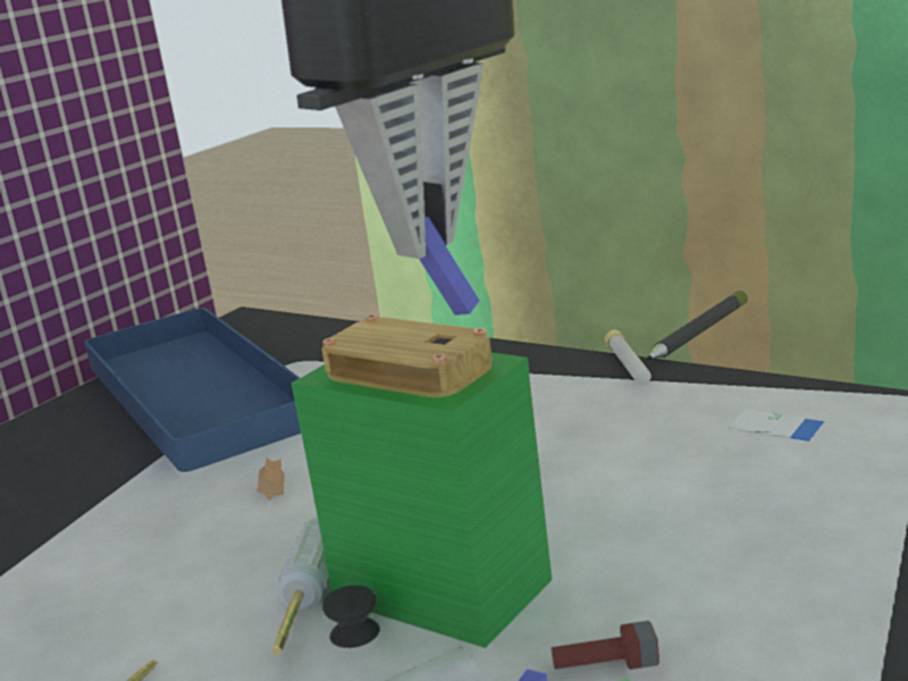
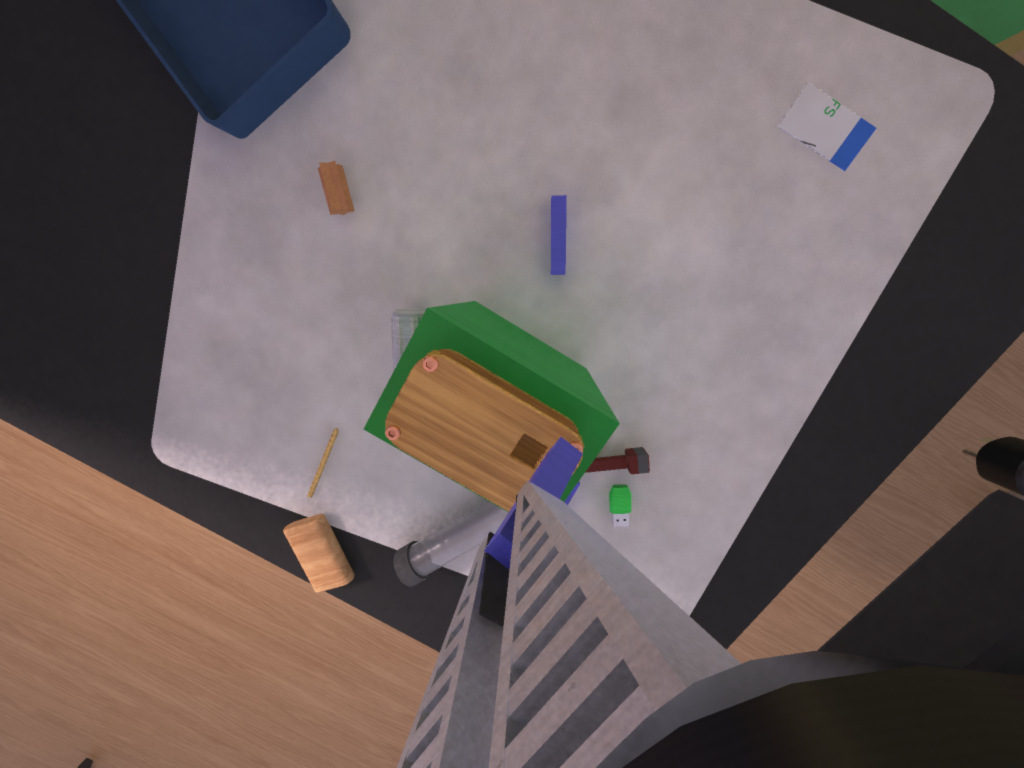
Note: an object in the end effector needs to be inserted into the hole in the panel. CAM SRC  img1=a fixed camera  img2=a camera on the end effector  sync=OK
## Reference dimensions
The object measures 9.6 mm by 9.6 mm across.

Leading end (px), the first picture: (467, 308)
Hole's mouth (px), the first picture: (441, 338)
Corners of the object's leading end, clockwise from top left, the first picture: (464, 302), (480, 300), (470, 314), (454, 315)
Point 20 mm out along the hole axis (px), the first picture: (435, 298)
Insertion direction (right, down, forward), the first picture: [0.12, 0.92, 0.36]
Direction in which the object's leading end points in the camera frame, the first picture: [0.48, 0.74, 0.47]
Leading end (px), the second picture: (564, 453)
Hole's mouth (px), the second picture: (528, 451)
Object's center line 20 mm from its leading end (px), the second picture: (545, 486)
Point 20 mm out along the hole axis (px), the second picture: (527, 474)
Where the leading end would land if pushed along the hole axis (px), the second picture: (562, 440)
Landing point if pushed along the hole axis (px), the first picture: (470, 332)
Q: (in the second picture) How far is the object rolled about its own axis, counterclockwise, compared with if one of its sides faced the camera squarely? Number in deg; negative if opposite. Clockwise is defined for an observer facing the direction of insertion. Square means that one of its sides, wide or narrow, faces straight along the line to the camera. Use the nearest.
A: -9
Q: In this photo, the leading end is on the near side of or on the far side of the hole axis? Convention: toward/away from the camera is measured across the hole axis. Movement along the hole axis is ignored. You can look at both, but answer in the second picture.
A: Near side
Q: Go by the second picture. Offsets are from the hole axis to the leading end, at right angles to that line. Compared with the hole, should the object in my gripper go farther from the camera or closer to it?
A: It should go farther from the camera.
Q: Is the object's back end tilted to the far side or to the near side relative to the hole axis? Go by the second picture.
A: Far side
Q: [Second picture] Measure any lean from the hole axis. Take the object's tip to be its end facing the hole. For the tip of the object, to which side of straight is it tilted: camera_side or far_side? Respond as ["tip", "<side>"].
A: ["tip", "camera_side"]
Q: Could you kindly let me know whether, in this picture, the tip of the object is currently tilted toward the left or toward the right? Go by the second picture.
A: The tip is tilted toward the right.
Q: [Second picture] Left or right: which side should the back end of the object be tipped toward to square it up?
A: Right
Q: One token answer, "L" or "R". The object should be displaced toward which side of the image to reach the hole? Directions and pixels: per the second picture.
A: L
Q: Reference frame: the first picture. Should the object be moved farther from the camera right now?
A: No
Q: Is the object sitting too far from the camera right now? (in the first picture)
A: Yes
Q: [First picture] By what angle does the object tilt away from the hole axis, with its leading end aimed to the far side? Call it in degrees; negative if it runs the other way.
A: 9
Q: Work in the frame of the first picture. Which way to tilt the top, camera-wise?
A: Away from the camera.
